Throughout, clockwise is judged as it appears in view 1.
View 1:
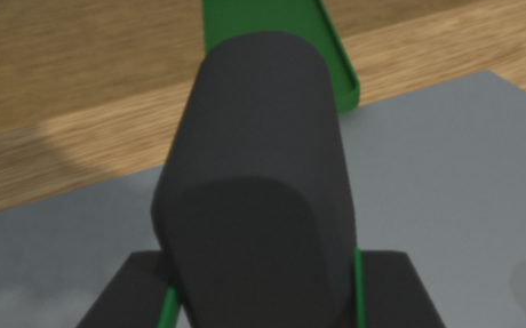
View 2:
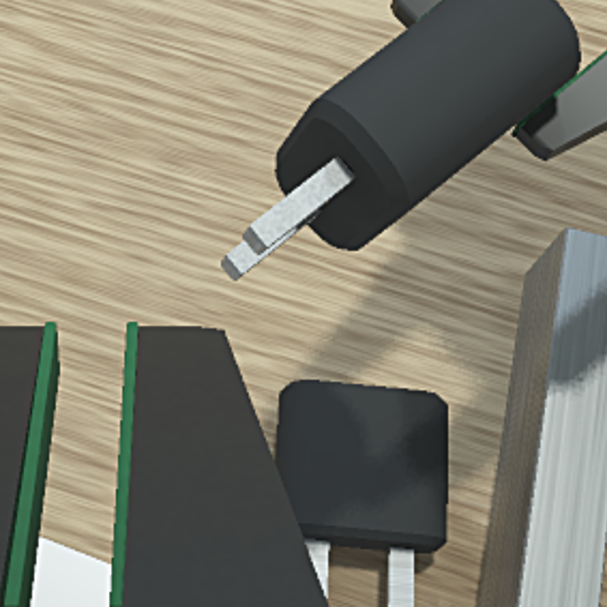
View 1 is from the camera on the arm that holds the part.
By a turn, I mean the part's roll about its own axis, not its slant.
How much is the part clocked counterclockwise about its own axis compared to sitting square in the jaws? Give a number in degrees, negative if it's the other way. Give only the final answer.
10
